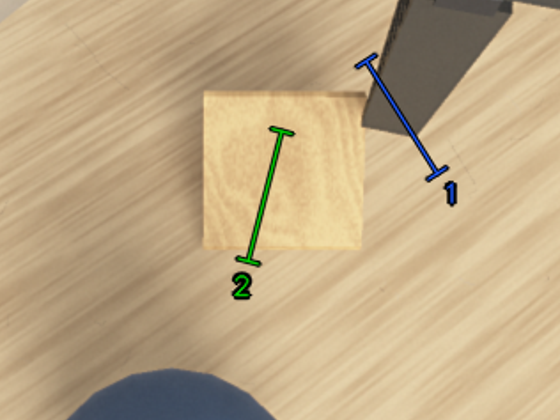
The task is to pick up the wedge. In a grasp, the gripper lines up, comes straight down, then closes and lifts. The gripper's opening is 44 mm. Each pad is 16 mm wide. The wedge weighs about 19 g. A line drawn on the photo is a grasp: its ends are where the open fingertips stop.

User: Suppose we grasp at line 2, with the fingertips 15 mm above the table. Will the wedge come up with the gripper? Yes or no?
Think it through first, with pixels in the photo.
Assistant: Open fingertips: [248, 261] and [281, 131]
Way in: a finger hits the wedge at [261, 96].
Answer: No
